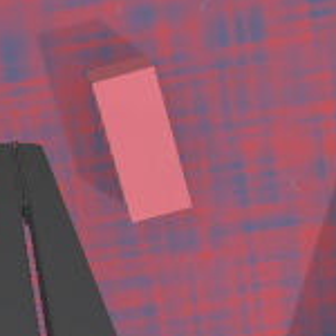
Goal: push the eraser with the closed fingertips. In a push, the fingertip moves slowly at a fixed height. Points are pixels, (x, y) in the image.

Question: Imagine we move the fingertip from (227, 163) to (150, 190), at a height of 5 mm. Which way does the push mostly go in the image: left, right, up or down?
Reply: left

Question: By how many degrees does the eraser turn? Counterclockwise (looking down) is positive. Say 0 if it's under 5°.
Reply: -27
